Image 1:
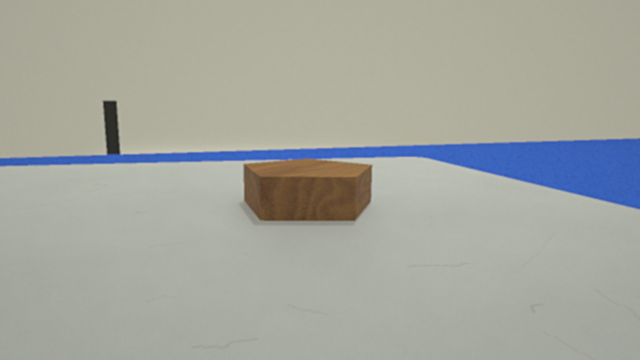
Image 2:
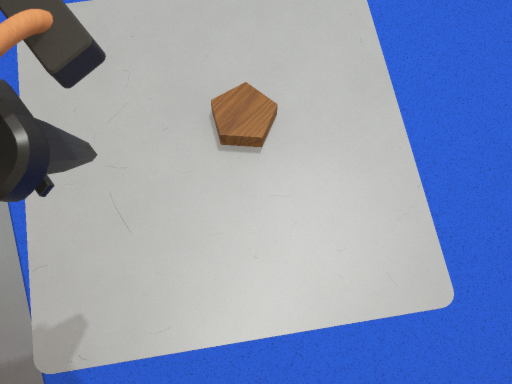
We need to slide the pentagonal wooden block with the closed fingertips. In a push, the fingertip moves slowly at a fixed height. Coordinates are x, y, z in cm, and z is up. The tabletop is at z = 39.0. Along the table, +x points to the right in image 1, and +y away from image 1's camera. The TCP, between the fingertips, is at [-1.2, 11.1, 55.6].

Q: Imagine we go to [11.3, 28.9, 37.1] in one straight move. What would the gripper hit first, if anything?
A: The pentagonal wooden block
